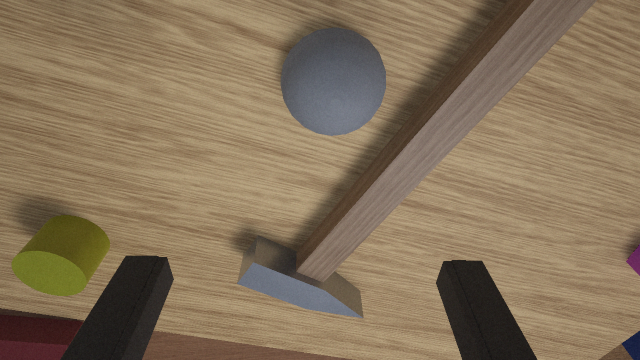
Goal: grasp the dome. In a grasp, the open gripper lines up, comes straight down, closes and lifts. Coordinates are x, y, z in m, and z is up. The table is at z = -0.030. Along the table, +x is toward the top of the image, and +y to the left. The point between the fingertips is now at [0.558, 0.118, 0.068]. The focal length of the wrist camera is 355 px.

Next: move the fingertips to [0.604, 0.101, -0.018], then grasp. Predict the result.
A finger catches its edge, and pushes it aside.
